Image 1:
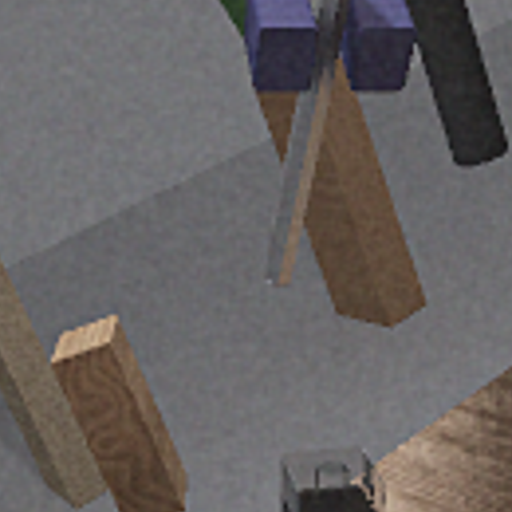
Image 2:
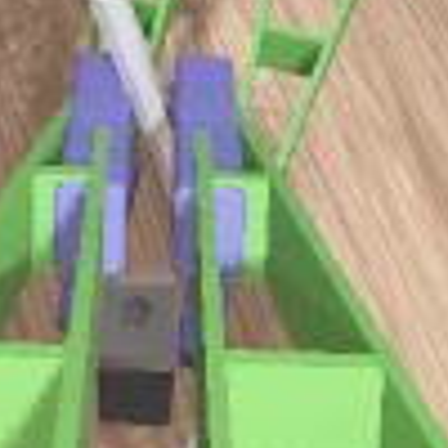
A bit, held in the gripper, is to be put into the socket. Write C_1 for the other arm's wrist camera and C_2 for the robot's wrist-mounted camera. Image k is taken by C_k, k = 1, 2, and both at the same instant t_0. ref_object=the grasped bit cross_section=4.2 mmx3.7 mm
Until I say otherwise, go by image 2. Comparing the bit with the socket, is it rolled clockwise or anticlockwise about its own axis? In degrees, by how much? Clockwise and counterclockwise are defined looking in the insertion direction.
Hard to tell from this view: somewhere between 22 degrees clockwise and 16 degrees anticlockwise. I'd look again from closer, or from another side.

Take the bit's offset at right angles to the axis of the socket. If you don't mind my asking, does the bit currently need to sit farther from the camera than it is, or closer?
closer

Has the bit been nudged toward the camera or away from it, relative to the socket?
Away from it
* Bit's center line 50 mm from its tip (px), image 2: [125, 41]
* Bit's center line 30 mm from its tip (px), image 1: [321, 61]
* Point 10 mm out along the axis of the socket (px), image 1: [332, 402]
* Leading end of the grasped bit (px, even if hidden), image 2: [197, 227]
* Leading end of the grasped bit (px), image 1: [274, 282]
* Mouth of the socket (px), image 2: [137, 311]

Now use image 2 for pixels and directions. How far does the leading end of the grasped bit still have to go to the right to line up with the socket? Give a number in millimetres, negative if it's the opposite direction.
-8.4

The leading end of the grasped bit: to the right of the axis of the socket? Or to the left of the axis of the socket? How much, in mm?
Right, 8.4 mm
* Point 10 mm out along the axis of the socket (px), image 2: [137, 285]
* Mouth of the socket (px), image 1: [332, 467]
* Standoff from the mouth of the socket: 28.4 mm

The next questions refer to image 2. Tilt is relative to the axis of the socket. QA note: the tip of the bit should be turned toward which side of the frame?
Left
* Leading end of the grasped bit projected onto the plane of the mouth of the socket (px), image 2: [190, 305]
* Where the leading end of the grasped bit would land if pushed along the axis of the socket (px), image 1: [275, 476]
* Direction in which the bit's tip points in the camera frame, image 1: [-0.21, 0.96, 0.18]
